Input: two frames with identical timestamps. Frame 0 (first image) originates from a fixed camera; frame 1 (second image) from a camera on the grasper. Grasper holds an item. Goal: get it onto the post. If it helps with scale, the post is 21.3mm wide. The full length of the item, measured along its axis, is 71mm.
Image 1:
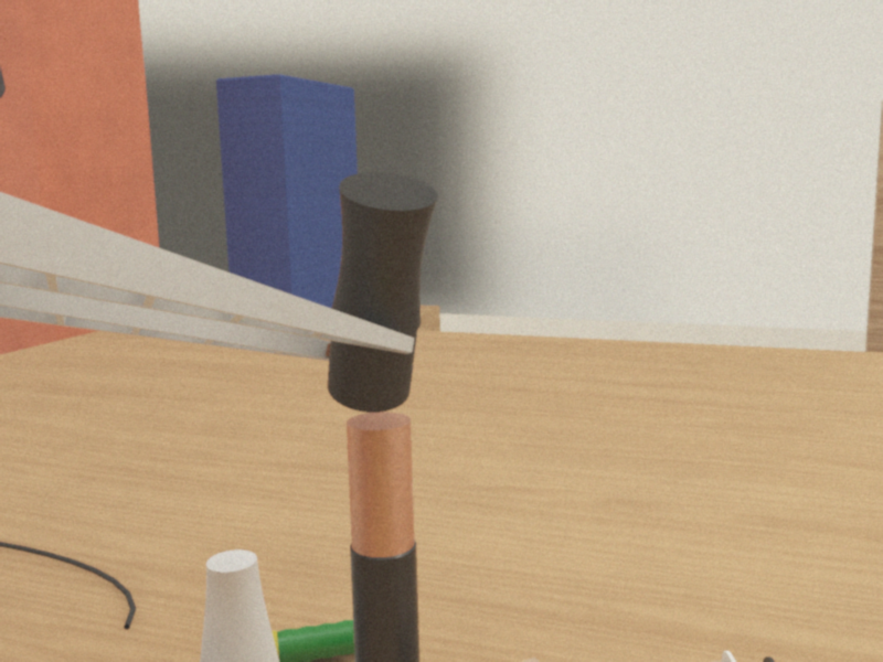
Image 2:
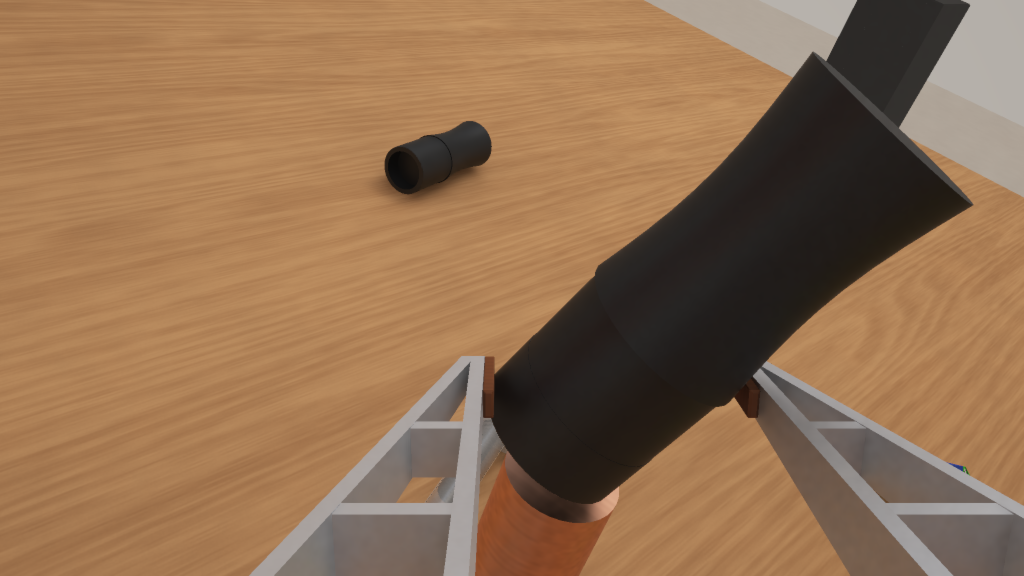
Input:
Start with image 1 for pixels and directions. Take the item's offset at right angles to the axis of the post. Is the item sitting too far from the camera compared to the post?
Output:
Yes

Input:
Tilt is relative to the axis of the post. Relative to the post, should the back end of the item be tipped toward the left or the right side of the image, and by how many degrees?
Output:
Toward the left side, 7 degrees

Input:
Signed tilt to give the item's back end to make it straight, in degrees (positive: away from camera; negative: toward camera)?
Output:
+21°

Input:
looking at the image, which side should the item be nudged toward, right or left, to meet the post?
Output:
right
